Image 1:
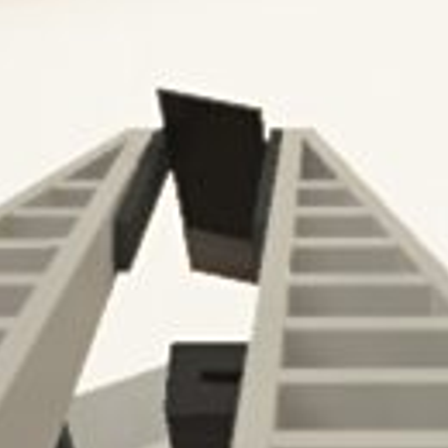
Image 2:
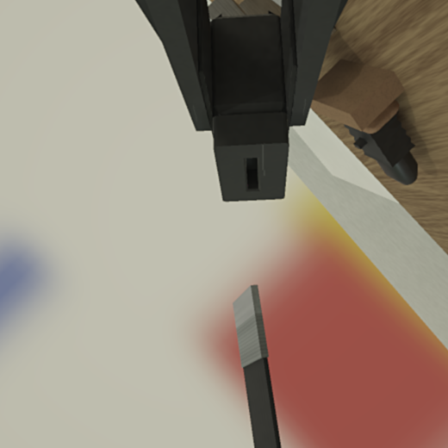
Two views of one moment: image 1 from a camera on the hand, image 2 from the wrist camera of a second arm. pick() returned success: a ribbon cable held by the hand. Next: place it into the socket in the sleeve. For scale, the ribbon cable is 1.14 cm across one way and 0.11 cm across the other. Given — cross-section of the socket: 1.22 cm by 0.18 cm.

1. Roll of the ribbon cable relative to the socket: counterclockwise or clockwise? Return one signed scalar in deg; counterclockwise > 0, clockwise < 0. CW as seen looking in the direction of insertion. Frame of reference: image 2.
-15.6
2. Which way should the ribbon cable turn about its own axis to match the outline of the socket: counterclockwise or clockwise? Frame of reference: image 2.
Counterclockwise
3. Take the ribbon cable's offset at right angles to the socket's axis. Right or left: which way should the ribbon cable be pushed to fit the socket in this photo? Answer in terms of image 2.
It should be pushed to the right.
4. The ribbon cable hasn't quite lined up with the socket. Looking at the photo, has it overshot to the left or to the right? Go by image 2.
It has overshot to the left.
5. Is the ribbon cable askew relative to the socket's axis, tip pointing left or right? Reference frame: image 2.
Left
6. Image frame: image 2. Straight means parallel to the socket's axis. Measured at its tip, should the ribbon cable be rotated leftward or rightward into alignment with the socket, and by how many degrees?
Rightward, 6.1°
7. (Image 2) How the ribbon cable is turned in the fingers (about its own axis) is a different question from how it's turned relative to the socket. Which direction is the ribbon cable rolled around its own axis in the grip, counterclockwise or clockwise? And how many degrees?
Clockwise, 14.8°
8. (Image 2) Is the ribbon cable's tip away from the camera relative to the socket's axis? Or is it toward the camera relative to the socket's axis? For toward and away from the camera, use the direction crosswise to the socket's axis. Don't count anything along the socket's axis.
Away
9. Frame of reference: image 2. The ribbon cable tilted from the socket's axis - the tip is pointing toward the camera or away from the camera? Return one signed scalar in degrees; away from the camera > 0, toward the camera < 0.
-1.2
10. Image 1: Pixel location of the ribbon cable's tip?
(235,277)
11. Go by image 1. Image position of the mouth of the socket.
(248,376)
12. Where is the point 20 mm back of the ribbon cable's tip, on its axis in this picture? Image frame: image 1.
(222,188)
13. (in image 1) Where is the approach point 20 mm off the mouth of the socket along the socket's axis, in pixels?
(240,286)
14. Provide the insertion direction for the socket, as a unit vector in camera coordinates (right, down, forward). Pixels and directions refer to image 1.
[0.01, 0.71, 0.70]
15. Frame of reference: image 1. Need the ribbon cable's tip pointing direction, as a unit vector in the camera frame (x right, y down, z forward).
[0.03, 0.63, 0.78]
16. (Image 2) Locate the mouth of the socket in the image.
(252,175)
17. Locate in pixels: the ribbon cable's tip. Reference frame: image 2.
(244,294)
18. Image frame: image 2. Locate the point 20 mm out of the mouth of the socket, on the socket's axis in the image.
(258,299)
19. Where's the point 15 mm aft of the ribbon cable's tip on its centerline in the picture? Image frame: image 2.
(259,398)
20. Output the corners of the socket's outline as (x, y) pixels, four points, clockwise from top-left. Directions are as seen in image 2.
(245,159), (257,158), (258,190), (247,190)
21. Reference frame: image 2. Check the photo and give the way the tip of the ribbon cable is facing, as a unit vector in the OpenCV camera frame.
[-0.13, -0.93, 0.33]
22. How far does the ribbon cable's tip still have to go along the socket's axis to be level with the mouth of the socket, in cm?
1.9 cm
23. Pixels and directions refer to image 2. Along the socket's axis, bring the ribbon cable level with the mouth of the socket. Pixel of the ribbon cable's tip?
(240,178)
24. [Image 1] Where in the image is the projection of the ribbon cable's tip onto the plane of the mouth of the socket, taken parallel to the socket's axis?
(243,363)
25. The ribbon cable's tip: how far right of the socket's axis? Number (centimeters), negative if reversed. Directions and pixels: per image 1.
-0.1
